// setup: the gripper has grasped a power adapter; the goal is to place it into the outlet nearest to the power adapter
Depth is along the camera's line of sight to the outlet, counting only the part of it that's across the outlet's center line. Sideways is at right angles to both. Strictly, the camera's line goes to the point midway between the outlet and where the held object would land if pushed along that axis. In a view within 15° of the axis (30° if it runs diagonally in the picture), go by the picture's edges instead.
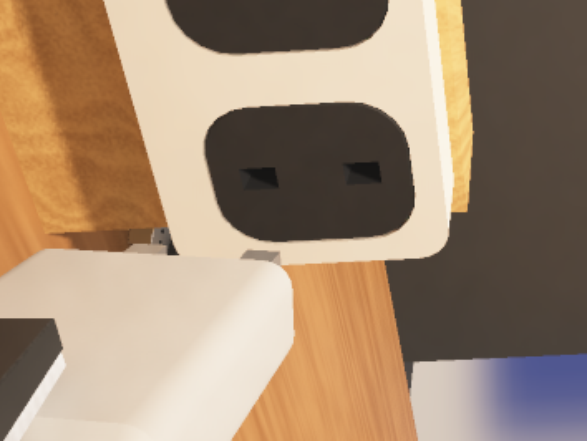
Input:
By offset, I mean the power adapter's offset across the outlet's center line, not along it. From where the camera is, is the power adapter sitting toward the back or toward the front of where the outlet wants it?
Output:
back

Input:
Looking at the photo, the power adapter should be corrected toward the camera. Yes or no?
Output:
Yes

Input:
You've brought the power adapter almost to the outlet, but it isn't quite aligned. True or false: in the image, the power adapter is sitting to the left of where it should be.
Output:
True

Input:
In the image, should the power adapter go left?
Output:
No

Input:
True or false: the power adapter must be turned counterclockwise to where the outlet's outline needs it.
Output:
True

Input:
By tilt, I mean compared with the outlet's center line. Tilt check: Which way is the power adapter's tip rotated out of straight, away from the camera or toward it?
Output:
The tip is rotated 10° away from the camera.

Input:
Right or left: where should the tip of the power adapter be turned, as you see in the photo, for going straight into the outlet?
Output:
left

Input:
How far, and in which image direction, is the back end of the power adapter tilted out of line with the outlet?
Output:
11° to the left
